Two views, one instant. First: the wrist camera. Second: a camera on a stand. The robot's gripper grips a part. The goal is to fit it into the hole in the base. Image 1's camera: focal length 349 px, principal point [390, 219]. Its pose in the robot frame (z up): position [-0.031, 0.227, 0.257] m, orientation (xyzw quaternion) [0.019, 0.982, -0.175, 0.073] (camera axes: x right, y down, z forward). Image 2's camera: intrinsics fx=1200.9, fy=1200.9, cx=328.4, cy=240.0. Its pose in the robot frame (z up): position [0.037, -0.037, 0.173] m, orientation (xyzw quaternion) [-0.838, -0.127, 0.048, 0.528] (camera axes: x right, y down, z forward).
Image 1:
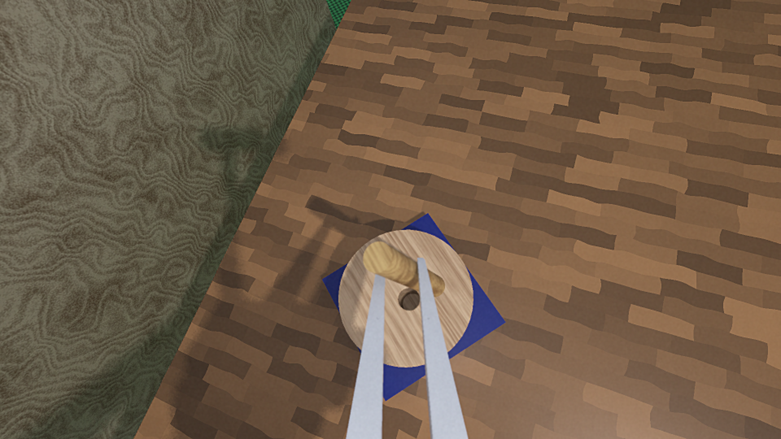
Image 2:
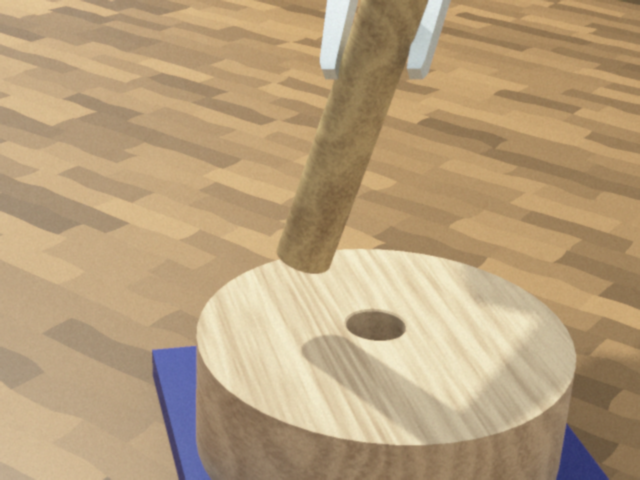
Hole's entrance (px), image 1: [408, 298]
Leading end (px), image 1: [434, 286]
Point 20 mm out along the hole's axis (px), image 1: [405, 294]
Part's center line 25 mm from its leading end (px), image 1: [420, 278]
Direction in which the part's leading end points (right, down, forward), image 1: [0.40, 0.31, 0.86]
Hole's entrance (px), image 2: [376, 324]
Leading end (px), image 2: [303, 257]
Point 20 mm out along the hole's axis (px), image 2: [382, 246]
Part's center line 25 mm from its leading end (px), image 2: [337, 161]
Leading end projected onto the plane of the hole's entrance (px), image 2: [300, 321]
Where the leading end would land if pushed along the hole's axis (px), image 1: [435, 290]

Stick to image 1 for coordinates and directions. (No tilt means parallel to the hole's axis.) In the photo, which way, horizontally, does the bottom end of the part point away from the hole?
Right

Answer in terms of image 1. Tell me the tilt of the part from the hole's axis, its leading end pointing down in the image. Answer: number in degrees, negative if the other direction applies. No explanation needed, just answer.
0

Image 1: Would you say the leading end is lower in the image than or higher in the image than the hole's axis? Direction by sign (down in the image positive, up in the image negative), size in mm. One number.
-5.0

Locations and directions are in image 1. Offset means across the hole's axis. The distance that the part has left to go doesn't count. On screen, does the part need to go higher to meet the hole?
No

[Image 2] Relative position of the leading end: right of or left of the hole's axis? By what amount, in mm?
17.4 mm left

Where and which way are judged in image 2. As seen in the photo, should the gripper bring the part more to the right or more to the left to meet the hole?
It should bring it more to the right.
